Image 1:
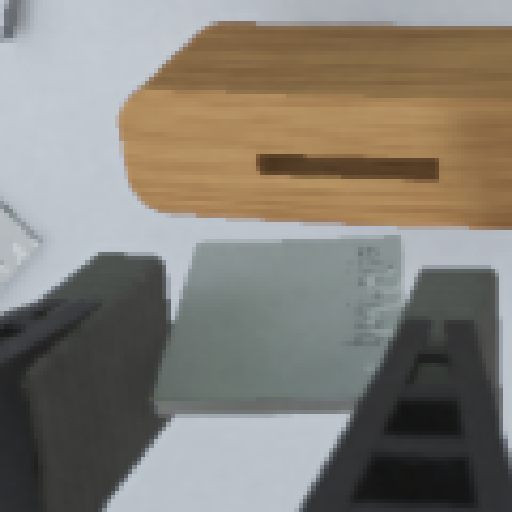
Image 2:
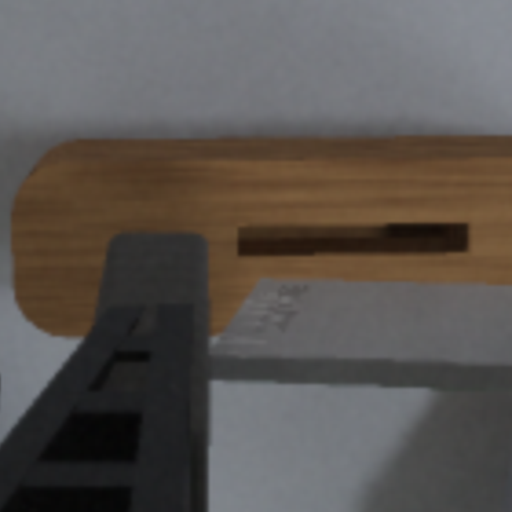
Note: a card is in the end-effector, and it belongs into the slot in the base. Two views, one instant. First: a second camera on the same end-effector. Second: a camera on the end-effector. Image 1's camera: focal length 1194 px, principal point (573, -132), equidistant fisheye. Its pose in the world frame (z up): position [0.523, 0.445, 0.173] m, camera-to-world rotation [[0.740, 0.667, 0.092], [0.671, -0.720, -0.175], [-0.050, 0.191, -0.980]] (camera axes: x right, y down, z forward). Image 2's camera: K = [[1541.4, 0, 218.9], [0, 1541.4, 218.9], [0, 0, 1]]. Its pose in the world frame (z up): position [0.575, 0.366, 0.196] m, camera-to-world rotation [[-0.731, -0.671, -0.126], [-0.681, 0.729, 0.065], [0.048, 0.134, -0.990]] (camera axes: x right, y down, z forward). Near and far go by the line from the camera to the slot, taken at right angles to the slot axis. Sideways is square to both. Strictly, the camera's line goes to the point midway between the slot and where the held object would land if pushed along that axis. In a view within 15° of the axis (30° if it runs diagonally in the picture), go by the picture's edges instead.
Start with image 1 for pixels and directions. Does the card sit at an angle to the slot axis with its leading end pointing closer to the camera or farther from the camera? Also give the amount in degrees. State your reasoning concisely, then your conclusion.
Leading end at (299, 246)
30 mm back along its center line: (281, 395)
If it were straight, that would be at (220, 394)
The difference has a component of 24.1 px closer to the camera
At about 7.76 px/mm, that's 24.1 / 7.76 = 3.1 mm
Its tail end leans asin(3.1 / 30) = 6° that way, so its leading end points farther from the camera
Final answer: farther, 6 degrees
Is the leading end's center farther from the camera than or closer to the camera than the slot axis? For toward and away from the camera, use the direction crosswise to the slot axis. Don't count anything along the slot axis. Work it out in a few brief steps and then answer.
Leading end at (299, 246), slot at (346, 167)
Gap along the axis ≈ 24.6 mm
Pushed straight in, it lands at (346, 159)
Its miss has a component of 7.7 px closer to the camera
Scale that way ≈ 6.43 px/mm
Offset = 7.7 / 6.43 = 1.2 mm
Final answer: closer
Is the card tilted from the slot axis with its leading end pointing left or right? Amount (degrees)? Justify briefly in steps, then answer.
Leading end at (299, 246)
30 mm back along its center line: (281, 395)
If it were straight, that would be at (220, 394)
The difference has a component of 54.1 px right
At about 10.69 px/mm, that's 54.1 / 10.69 = 5.1 mm
Its tail end leans asin(5.1 / 30) = 10° that way, so its leading end points left
Final answer: left, 10 degrees
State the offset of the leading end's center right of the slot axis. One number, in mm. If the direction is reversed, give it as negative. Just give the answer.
-0.6
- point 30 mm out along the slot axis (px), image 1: (287, 279)
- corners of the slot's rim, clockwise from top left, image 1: (256, 153), (438, 159), (439, 181), (259, 175)
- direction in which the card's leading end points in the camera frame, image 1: [-0.15, -0.18, 0.97]
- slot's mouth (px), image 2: (353, 239)
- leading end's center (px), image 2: (387, 292)
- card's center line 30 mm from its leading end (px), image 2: (370, 366)
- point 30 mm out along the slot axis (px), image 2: (398, 288)
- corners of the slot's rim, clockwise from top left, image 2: (238, 226), (467, 223), (467, 253), (238, 256)
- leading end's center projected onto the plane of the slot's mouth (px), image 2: (352, 251)
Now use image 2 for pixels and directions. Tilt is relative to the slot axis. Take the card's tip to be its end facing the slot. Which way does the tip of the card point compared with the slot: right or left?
Right
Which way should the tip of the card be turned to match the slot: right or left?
Left
